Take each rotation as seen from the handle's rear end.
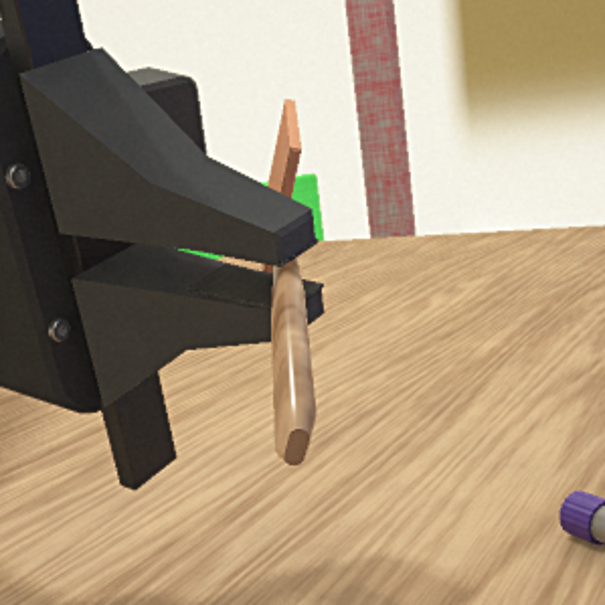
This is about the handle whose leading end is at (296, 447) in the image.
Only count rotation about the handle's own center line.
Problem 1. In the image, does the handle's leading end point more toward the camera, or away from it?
Toward
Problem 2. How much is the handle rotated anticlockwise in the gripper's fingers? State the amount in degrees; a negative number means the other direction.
18
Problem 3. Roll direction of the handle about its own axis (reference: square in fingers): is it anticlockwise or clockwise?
Anticlockwise
